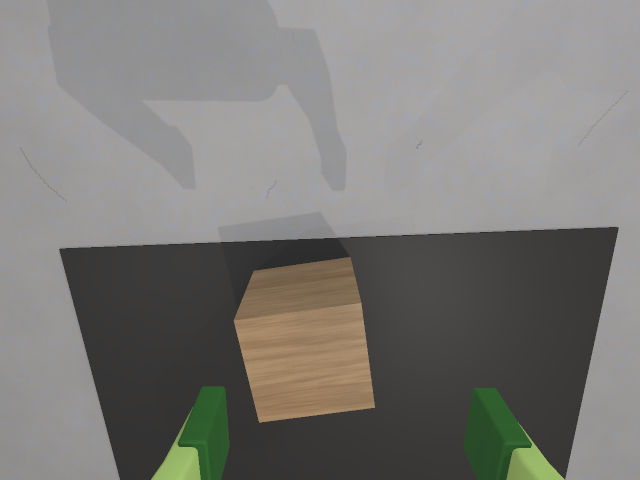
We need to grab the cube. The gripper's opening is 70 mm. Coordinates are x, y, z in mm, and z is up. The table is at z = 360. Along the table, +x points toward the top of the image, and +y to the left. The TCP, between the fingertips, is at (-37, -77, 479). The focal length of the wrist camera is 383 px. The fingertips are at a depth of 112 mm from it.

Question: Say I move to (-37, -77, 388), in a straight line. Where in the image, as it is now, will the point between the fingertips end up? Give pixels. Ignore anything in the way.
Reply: (334, 285)

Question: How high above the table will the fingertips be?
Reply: 28 mm

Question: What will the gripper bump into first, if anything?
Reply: The cube
